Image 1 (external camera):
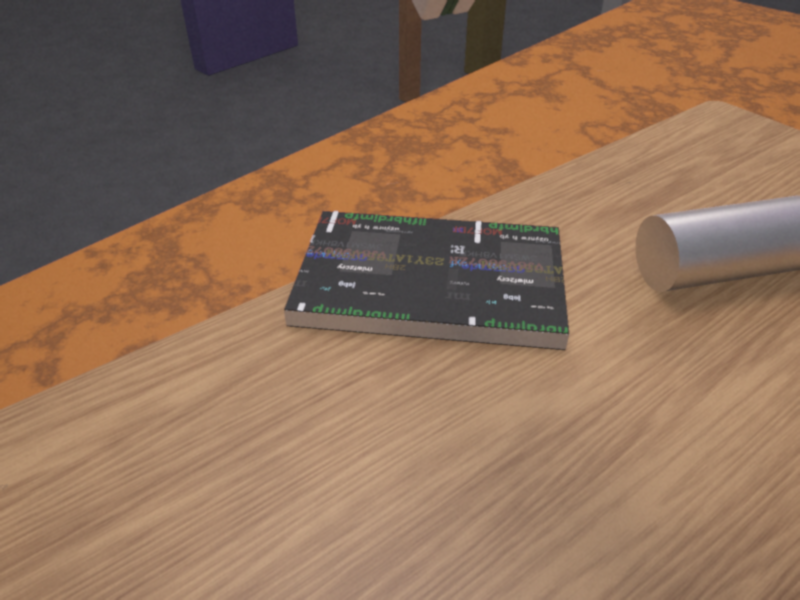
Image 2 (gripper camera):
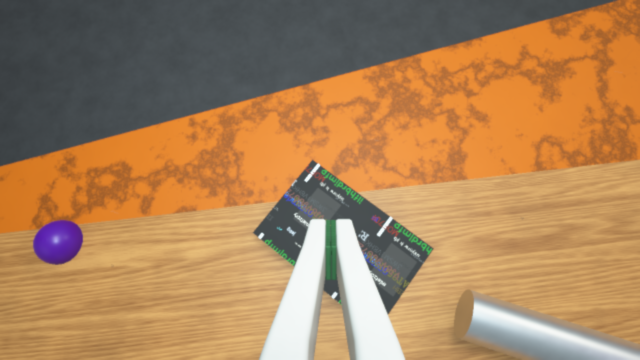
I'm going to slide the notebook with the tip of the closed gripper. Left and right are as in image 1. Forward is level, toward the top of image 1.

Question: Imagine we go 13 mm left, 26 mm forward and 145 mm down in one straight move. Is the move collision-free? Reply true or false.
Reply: false
